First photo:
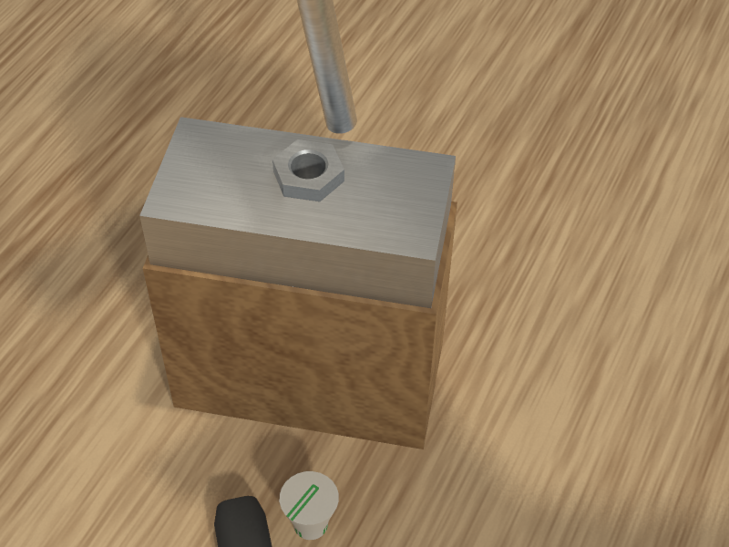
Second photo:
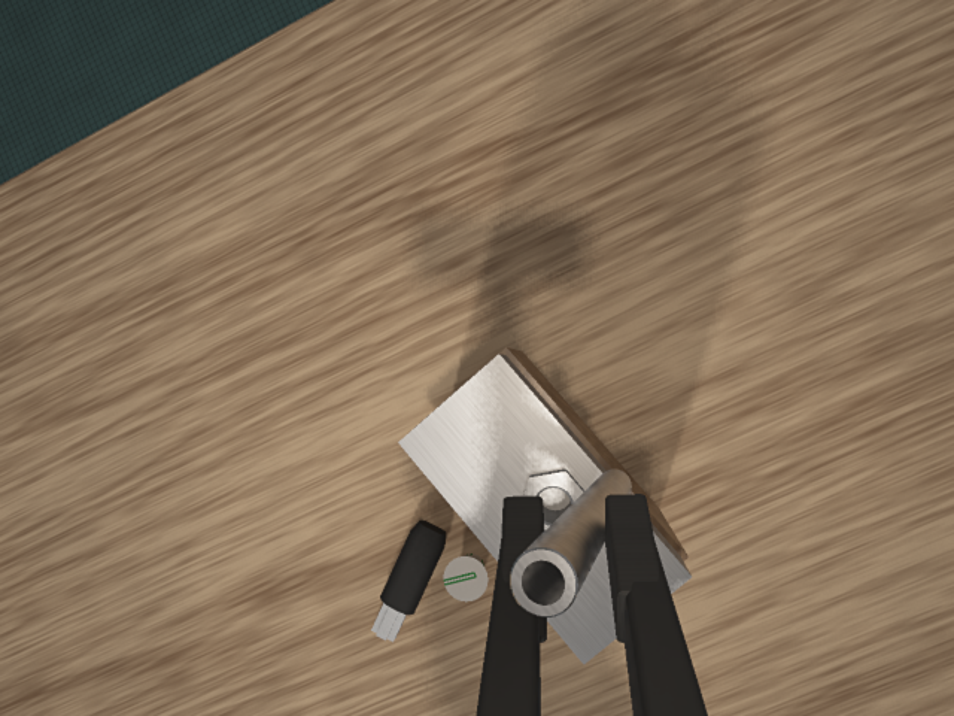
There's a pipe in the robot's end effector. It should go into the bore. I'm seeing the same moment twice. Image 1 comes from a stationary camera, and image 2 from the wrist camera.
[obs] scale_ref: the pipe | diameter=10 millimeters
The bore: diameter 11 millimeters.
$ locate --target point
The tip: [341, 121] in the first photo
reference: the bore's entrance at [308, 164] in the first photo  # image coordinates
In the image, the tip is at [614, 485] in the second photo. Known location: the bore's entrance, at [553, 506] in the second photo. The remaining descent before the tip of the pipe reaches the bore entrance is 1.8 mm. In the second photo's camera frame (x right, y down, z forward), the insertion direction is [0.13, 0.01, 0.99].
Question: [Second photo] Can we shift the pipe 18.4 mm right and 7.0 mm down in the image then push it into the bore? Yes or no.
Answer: No. That move goes the wrong way. Tilt the pipe's tail end 8 degrees right and 3 degrees down in the image, pivoting on its tip. Move the pipe 18.4 mm left and 7.0 mm down in the image. Then guide it straight in.
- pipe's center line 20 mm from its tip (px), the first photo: [331, 77]
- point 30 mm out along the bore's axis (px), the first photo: [305, 92]
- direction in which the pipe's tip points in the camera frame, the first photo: [0.13, 0.57, 0.81]
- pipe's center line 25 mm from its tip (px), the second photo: [606, 496]
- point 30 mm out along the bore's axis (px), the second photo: [550, 528]
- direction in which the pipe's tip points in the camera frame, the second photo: [0.27, 0.05, 0.96]
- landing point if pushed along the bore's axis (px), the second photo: [614, 484]
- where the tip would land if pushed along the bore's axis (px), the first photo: [341, 125]
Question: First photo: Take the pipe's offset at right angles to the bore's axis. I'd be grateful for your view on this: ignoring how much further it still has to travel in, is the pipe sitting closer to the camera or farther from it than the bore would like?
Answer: farther
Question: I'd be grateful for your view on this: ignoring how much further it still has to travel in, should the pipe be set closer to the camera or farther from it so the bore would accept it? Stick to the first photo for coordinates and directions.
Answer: closer
